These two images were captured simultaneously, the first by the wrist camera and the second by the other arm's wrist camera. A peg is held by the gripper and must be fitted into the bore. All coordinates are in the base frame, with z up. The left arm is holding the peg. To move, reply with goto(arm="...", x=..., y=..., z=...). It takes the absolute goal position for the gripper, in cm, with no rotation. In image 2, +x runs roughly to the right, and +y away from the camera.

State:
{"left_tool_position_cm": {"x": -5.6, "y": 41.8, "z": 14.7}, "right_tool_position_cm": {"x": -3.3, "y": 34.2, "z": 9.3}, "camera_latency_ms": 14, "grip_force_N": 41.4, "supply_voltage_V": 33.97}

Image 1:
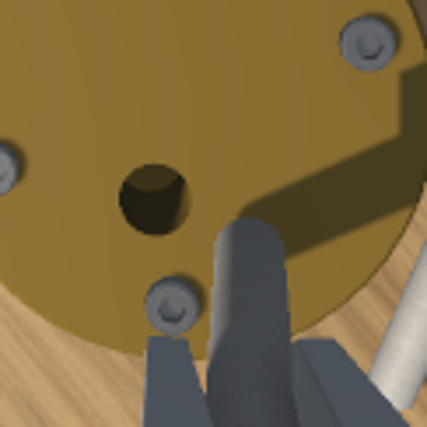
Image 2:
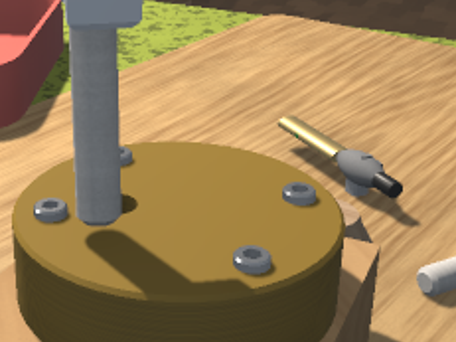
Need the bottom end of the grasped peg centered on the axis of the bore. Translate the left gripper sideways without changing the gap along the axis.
goto(arm="left", x=-5.3, y=43.0, z=14.7)
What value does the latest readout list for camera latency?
14 ms
